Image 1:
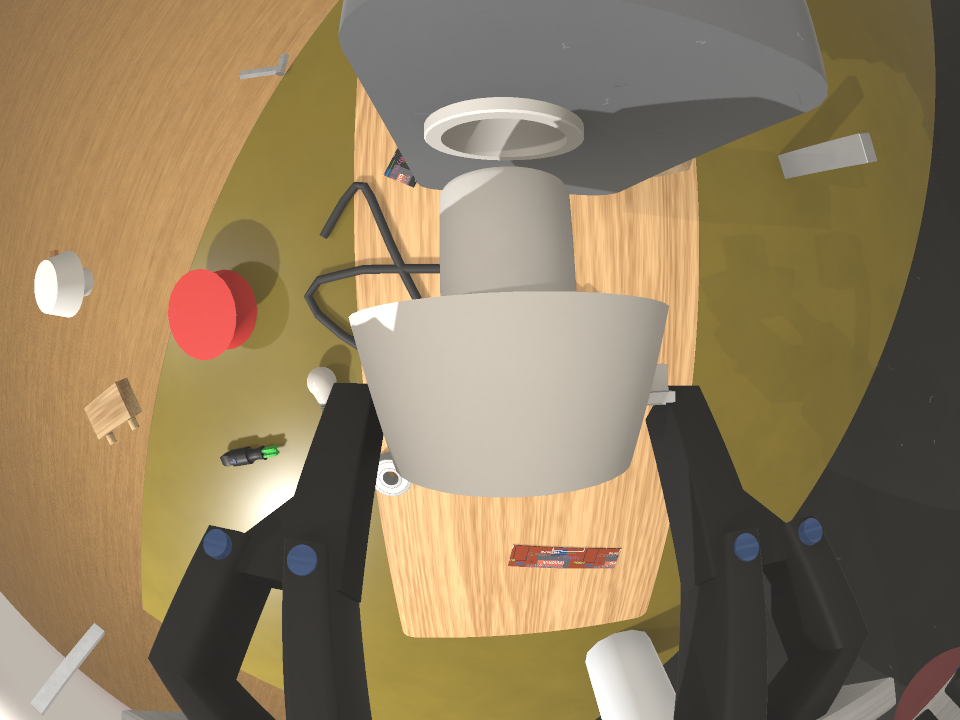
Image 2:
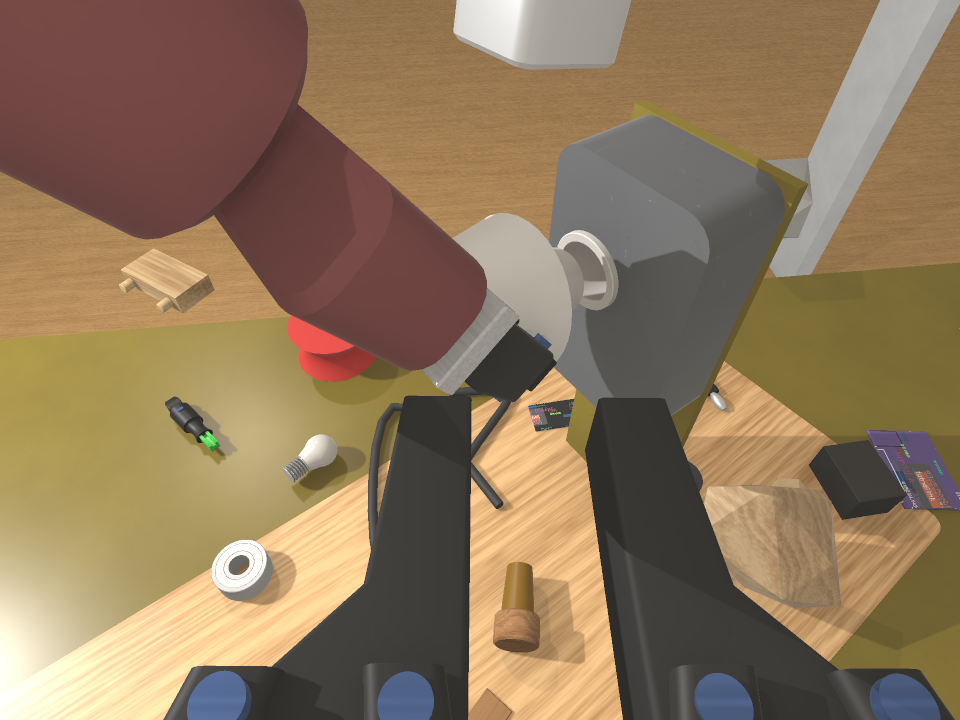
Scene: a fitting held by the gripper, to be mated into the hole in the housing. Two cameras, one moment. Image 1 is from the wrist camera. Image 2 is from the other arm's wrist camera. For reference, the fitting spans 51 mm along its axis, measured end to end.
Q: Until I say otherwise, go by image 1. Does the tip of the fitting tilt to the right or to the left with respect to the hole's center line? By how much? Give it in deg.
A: Left, 3°
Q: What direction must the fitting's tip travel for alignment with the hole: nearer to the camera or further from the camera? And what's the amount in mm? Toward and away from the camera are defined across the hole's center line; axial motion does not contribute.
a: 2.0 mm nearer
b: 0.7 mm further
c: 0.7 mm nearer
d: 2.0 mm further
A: d
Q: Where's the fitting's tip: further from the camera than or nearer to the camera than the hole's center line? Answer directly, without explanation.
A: Nearer
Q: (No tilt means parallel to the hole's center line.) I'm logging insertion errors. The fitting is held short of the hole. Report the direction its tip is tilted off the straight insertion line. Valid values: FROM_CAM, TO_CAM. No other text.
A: FROM_CAM
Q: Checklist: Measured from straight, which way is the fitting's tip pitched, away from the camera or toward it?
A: The tip is pitched 12° away from the camera.
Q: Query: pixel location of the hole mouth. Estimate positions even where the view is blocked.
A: [503, 140]
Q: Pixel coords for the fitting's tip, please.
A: [504, 193]
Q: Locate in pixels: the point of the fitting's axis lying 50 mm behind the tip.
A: [513, 452]
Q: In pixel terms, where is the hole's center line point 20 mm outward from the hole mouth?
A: [503, 234]
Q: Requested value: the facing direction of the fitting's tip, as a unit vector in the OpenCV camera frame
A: [-0.03, -1.00, -0.01]
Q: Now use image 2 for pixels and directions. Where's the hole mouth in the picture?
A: [582, 272]
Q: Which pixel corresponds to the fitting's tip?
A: [560, 280]
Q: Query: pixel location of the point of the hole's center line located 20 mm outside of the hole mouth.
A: [543, 292]
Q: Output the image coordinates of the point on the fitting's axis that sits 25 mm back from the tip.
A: [510, 295]
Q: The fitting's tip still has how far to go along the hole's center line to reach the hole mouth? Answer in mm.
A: 11.9 mm
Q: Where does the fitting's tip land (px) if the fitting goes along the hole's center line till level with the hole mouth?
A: [583, 268]
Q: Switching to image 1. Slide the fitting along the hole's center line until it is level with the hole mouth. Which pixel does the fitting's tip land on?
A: [504, 137]
